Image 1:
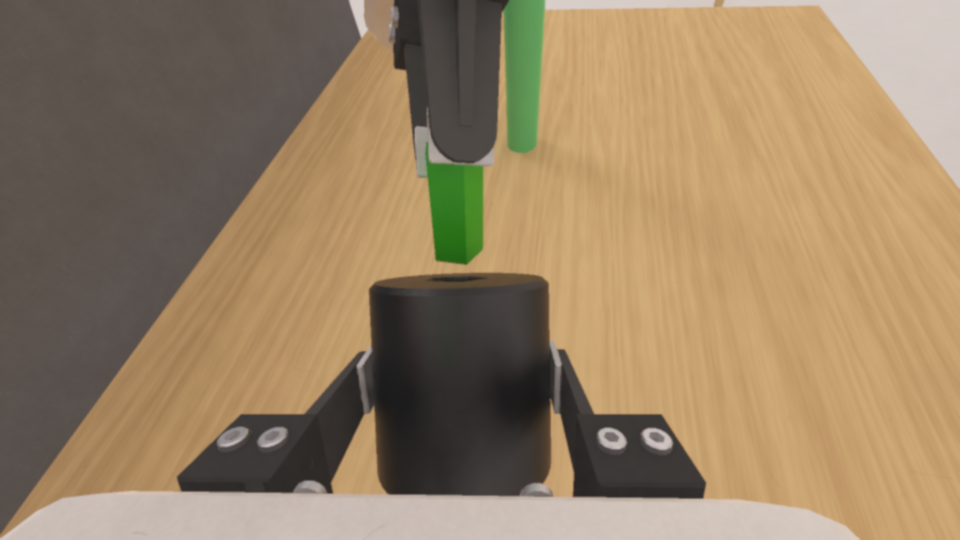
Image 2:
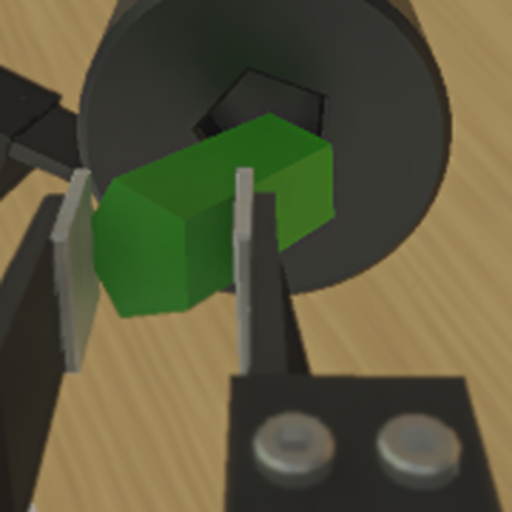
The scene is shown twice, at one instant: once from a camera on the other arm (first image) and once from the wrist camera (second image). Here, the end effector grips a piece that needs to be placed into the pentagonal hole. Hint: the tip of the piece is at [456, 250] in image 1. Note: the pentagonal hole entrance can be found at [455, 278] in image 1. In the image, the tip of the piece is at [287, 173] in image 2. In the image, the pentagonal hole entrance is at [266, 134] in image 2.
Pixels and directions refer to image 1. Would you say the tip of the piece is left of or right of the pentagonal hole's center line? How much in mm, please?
Right, 0.7 mm

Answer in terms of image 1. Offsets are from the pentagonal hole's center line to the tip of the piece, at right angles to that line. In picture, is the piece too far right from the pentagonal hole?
Yes

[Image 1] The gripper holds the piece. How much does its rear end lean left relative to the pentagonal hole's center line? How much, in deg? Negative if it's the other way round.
+1

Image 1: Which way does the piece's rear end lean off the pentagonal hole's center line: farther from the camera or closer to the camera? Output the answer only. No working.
Closer

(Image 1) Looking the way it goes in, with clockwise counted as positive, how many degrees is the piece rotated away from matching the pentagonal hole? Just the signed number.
-8

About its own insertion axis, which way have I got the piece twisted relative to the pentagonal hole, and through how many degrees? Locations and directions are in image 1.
Counterclockwise, through 8 degrees.

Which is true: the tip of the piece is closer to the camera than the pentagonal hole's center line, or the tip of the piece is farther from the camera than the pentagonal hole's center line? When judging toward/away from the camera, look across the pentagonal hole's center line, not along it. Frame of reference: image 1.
Farther

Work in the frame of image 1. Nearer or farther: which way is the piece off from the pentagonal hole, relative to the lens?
Farther
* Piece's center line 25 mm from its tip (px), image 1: [453, 174]
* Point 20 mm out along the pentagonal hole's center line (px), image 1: [453, 213]
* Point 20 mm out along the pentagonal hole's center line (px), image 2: [267, 207]
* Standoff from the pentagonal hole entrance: 8.6 mm
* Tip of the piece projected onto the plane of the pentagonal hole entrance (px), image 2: [286, 143]
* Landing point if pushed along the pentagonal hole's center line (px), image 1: [457, 277]
